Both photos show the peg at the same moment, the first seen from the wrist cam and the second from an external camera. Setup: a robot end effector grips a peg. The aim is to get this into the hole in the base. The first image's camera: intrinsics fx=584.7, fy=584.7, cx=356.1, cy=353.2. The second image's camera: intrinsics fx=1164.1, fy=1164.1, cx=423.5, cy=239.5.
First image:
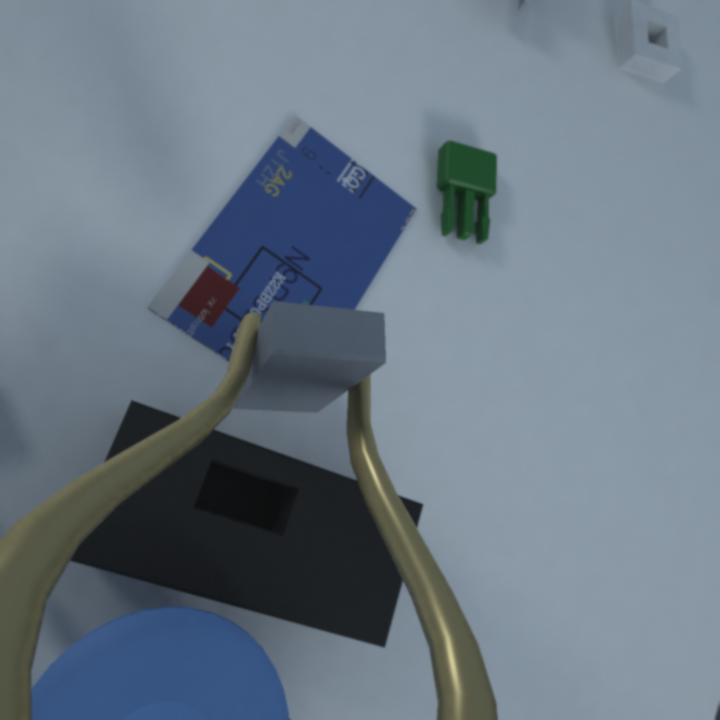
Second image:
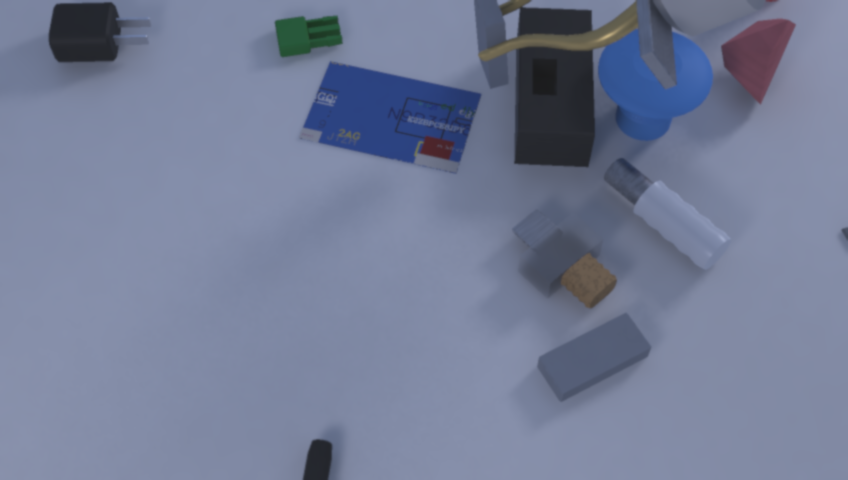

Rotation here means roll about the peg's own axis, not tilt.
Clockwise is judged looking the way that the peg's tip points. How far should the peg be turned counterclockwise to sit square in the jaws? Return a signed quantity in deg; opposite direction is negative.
-17

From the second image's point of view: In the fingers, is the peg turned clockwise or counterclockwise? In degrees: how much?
Counterclockwise, 17°
